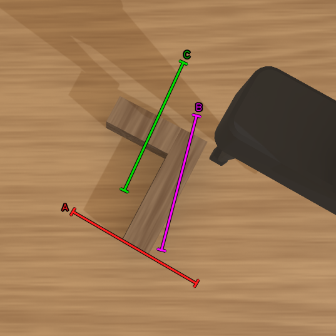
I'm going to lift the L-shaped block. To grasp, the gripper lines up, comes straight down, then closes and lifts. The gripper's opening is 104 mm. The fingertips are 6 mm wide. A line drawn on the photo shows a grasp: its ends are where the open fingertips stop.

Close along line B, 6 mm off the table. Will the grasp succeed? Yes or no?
No
